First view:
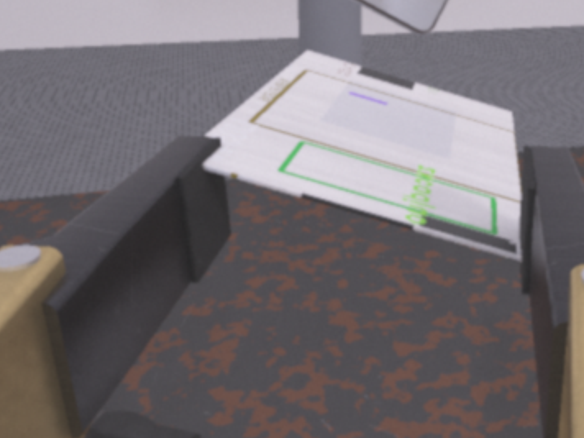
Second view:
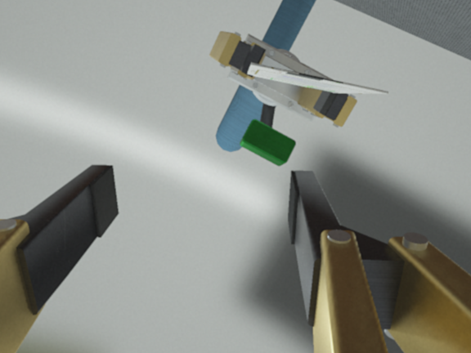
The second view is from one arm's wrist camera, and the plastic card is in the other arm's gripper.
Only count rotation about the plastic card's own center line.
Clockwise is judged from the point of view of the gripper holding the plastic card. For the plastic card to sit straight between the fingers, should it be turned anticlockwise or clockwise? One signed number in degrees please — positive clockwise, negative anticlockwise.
-16

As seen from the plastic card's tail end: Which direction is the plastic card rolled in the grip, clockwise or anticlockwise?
Clockwise

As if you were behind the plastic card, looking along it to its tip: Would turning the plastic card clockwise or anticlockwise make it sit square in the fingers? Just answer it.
Anticlockwise
